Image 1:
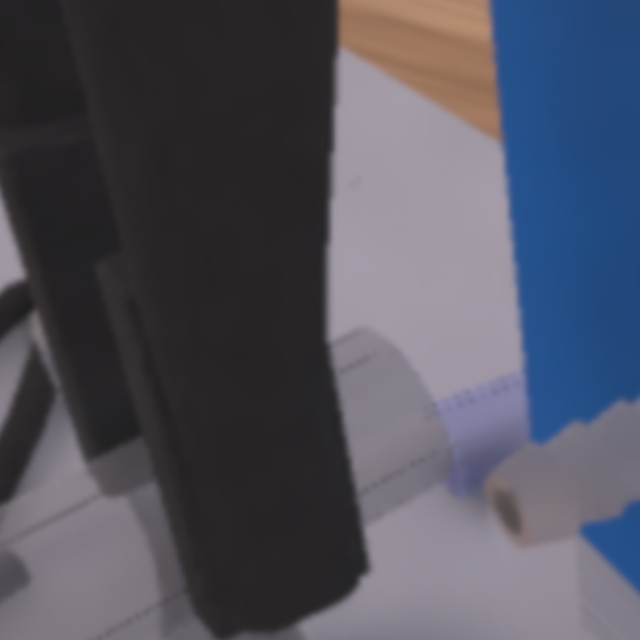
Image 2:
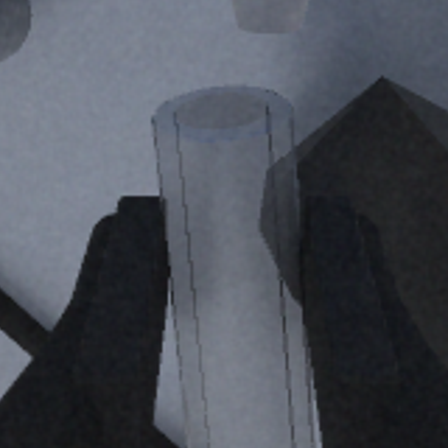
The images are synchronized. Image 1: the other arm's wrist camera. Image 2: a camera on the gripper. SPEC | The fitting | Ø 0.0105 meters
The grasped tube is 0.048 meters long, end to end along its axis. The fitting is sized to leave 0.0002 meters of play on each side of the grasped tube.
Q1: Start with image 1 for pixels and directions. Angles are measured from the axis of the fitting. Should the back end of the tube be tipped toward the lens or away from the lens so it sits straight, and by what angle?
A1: Away from the lens, 1.7°
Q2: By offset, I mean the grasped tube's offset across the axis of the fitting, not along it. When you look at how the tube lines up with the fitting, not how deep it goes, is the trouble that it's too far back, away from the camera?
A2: No
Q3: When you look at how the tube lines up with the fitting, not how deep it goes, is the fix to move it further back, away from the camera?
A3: Yes
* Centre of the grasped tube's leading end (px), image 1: (401, 405)
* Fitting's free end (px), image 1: (507, 510)
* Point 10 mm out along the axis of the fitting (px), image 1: (417, 553)
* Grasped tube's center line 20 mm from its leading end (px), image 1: (211, 506)
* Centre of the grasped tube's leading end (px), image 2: (221, 110)
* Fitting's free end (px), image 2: (269, 25)
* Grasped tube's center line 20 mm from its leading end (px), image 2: (235, 265)
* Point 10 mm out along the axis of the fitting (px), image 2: (269, 100)
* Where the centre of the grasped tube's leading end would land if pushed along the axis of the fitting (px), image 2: (221, 54)
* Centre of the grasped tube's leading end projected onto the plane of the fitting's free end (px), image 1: (463, 378)
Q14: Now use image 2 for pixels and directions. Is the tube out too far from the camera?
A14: No
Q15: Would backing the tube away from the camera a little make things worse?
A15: No
